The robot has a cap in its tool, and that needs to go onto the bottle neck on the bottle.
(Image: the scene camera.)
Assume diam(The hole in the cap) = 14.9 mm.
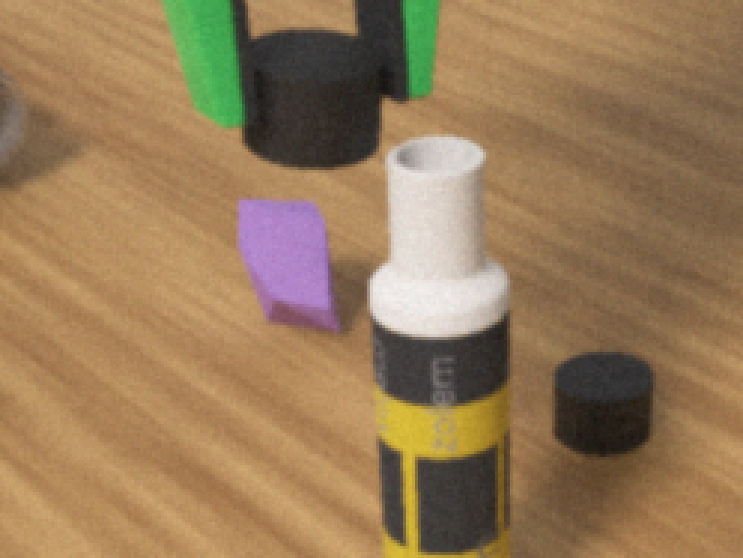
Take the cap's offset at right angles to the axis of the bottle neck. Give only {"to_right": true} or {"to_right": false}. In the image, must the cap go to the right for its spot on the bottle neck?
{"to_right": true}
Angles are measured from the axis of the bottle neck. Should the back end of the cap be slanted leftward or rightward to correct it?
It should be slanted leftward.
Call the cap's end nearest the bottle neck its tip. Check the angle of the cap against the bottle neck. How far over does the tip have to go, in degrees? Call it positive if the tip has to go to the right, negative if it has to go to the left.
+6°
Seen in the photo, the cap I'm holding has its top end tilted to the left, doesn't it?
No
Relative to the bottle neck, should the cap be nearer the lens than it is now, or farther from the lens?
Nearer
